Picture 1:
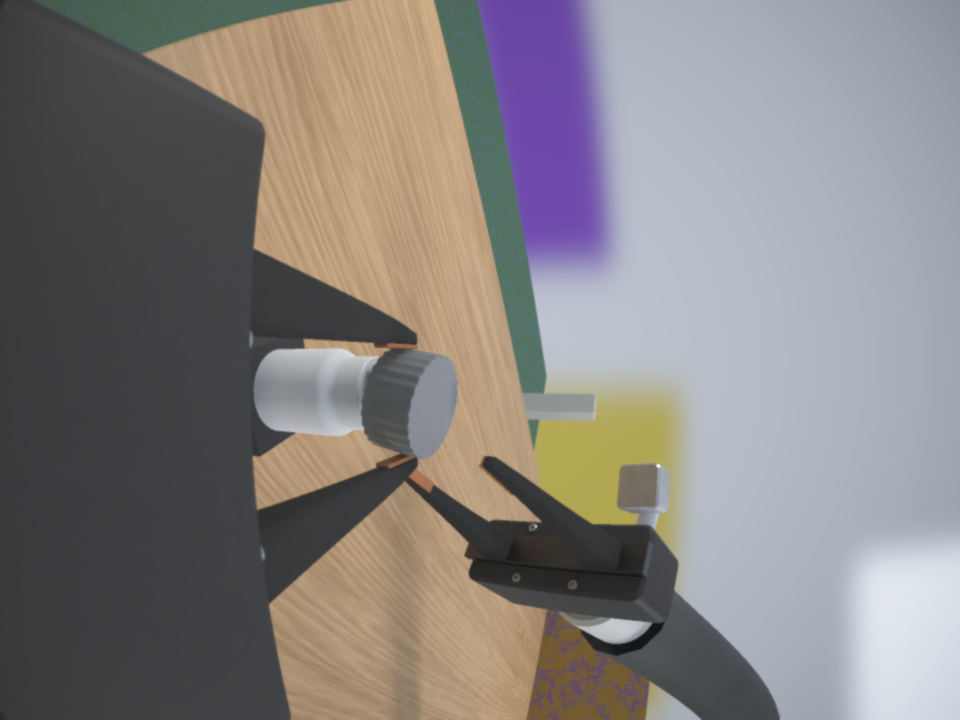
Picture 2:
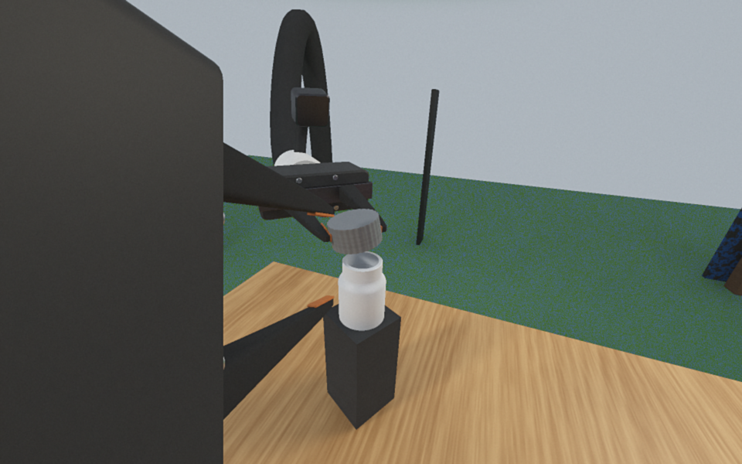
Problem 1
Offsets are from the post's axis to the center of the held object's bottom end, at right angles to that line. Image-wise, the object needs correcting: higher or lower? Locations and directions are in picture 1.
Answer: Higher
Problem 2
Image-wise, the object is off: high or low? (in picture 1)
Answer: Low
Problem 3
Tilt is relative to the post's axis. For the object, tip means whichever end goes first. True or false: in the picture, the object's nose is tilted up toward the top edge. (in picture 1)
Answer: True
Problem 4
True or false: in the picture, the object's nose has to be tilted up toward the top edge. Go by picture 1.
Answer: False
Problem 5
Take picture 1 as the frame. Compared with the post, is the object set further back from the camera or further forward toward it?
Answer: Further forward
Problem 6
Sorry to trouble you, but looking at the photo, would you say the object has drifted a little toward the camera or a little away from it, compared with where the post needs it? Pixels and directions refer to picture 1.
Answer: toward
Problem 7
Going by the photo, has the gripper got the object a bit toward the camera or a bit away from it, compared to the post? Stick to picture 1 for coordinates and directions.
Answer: A bit toward the camera, 8.5 mm.
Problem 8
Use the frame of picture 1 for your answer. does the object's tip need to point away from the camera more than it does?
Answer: no
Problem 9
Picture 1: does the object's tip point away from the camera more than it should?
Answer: yes
